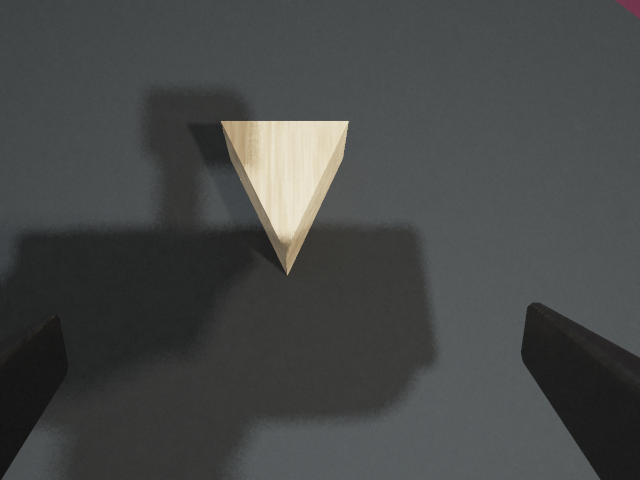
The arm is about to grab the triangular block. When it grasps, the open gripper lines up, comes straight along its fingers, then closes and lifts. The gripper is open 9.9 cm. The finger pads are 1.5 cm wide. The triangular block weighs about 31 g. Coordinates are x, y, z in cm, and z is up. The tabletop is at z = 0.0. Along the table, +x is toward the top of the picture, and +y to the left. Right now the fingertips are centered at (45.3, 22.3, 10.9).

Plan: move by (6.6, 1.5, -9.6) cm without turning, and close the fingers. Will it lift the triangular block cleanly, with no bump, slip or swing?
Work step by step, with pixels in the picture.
Open fingertips: (150, 225) and (380, 221)
Their height above the table: 1.4 cm
Way in: clear.
The fingers overlap it by 2.7 cm from their tips.
Width at the pads: 1.9 cm
Once gripped, the pads press on it about 25° from head-on.
Weight: about 31 g
Center of mass: (286, 179)
The pads can hold that.
Answer: Yes.
